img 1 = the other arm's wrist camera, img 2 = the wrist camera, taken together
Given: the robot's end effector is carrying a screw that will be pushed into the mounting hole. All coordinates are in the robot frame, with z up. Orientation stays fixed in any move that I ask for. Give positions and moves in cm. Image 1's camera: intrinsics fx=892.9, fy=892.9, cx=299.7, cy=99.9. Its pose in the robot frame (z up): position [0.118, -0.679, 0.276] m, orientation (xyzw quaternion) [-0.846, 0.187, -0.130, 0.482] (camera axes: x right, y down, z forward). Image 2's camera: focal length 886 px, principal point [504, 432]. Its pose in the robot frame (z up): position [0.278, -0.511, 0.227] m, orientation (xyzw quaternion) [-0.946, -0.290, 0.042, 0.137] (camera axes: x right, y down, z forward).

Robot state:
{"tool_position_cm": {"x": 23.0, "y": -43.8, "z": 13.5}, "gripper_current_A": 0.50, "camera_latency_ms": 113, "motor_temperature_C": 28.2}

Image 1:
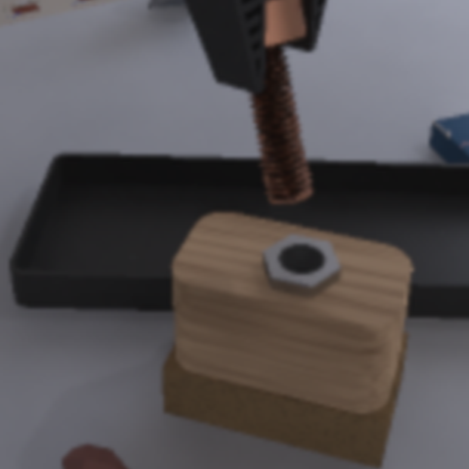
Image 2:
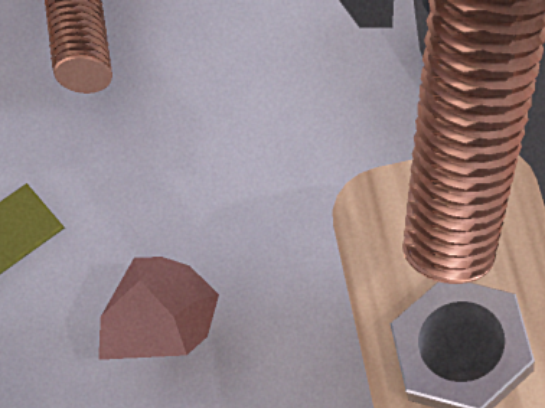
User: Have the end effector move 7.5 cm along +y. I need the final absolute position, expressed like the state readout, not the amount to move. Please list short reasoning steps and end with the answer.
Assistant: Now at {"x": 23.0, "y": -43.8, "z": 13.5}
Move by {"x": 0.0, "y": 7.5, "z": 0.0}
x: 23.0 + 0.0 = 23.0
y: -43.8 + 7.5 = -36.3
z: 13.5 + 0.0 = 13.5
So: {"x": 23.0, "y": -36.3, "z": 13.5}
